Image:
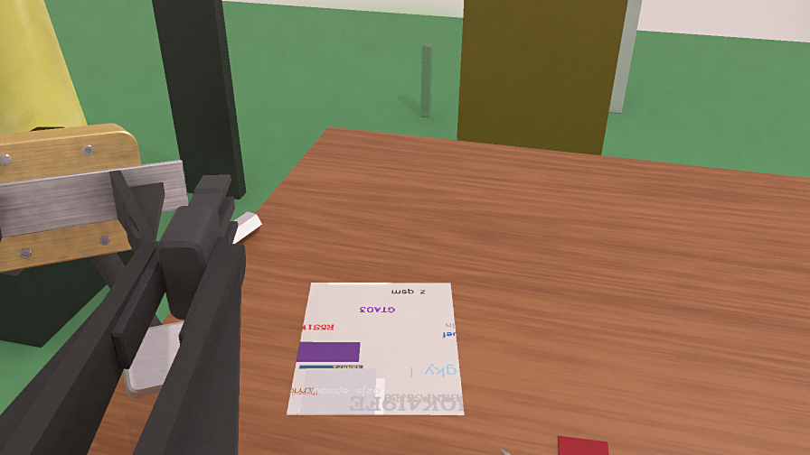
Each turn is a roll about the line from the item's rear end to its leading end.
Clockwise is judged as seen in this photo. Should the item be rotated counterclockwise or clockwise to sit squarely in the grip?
Clockwise
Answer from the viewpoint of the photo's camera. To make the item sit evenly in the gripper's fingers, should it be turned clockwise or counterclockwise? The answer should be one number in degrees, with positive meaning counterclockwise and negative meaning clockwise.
-2.6
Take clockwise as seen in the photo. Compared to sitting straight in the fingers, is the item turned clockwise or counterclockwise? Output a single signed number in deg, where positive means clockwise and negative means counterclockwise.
-2.6
